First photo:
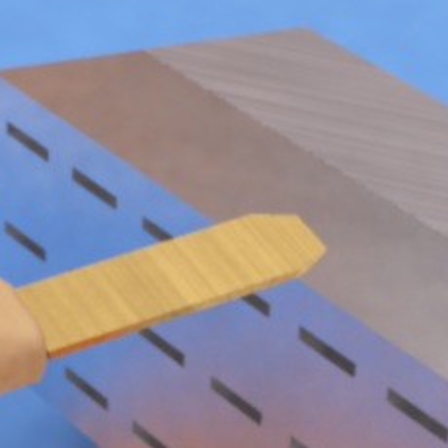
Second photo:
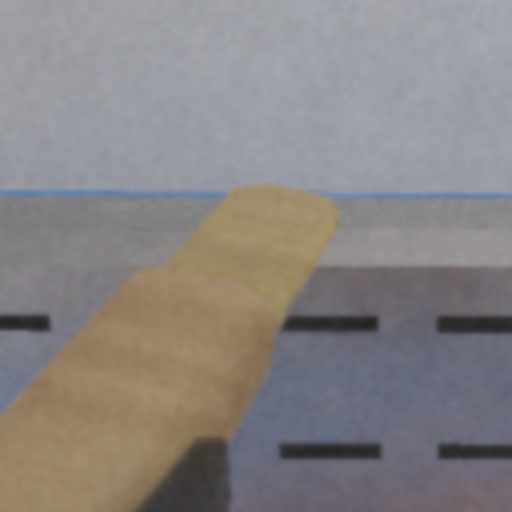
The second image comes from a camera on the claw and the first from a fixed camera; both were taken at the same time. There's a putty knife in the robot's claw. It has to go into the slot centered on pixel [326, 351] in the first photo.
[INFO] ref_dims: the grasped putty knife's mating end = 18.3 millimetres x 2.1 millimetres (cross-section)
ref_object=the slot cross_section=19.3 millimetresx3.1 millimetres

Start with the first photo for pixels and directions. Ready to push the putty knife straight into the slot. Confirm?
No. Tilt the putty knife's back end 6° up in the image and 8° toward the camera, pivoting on its tip. Turn it 12° counterclockwise, as seen from its back end. Shift the putty knife 22.7 mm down in the image and 8.7 mm away from the camera. Then guide it straight in.

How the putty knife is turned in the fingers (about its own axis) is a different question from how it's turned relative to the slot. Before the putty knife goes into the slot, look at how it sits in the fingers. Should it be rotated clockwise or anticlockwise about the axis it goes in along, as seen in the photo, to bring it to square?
It should be rotated anticlockwise.

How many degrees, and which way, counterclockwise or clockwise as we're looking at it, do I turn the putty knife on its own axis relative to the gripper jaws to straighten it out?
12 degrees counterclockwise

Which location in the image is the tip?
[311, 233]

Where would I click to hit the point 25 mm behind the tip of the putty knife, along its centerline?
[195, 271]

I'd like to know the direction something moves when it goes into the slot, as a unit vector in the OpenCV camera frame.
[0.79, -0.22, 0.57]

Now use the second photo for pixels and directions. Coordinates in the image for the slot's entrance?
[325, 324]

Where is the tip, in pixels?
[296, 192]

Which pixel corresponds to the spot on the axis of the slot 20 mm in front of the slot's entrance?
[310, 352]

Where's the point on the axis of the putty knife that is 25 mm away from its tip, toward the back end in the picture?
[263, 239]

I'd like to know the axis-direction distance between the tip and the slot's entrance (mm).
3.4

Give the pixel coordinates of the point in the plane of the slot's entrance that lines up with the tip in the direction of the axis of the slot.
[299, 190]

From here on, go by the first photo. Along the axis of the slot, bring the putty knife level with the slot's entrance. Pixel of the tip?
[326, 230]
